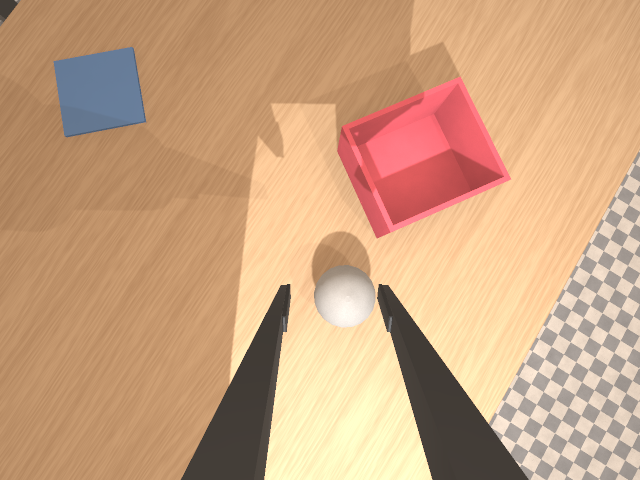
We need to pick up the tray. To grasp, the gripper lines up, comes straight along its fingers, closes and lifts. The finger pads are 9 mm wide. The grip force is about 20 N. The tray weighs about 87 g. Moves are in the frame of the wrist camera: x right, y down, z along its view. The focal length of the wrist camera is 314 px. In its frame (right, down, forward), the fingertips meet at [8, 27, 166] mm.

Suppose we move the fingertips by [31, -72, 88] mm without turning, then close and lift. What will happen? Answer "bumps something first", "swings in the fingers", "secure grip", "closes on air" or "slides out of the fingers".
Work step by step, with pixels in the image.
Open fingertips: [339, 184] and [395, 184]
Their height above the table: 31 mm
Way in: clear.
The fingers overlap it by 27 mm from their tips.
Width at the pads: 12 mm
Once gripped, the pads press on it head-on.
Weight: about 87 g
Center of mass: [413, 166]
The pads can hold that.
Answer: secure grip

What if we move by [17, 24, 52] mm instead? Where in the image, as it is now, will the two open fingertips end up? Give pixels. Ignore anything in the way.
[321, 313] and [387, 313]

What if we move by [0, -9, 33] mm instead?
[295, 268] and [368, 268]

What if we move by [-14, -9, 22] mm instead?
[271, 270] and [348, 270]

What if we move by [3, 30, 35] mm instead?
[300, 328] and [371, 328]

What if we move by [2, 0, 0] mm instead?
[294, 290] and [381, 290]

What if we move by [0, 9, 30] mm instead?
[295, 296] and [368, 297]

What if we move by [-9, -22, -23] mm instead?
[266, 251] and [368, 251]

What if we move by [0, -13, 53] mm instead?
[297, 260] and [363, 260]
